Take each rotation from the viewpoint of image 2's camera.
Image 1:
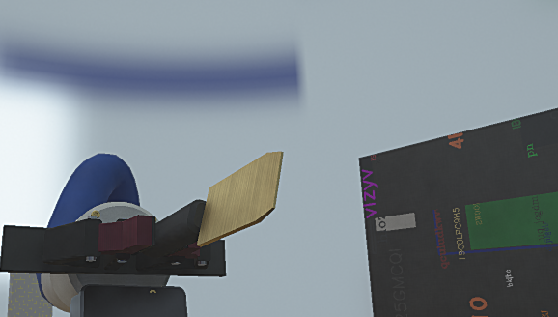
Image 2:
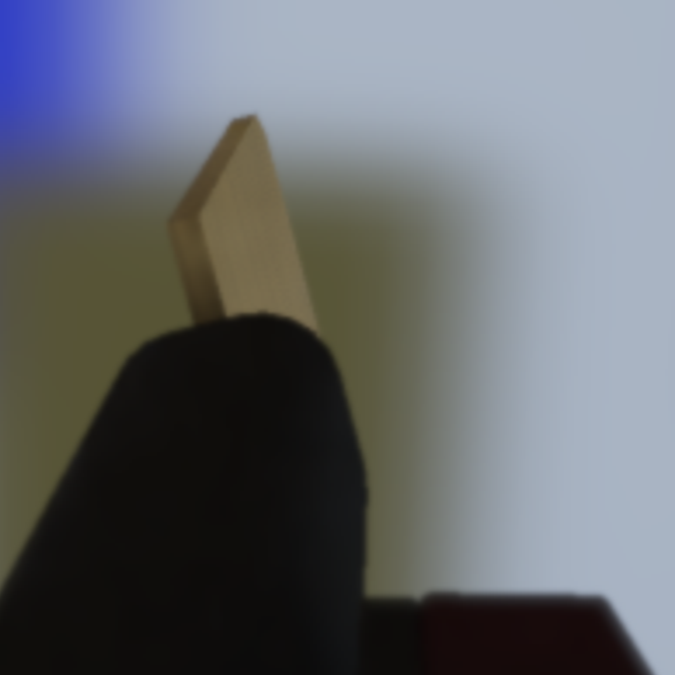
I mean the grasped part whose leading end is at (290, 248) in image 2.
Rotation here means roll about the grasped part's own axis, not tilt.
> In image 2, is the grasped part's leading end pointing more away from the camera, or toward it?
Away
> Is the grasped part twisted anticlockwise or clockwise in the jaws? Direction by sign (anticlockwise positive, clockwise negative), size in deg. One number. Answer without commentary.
15
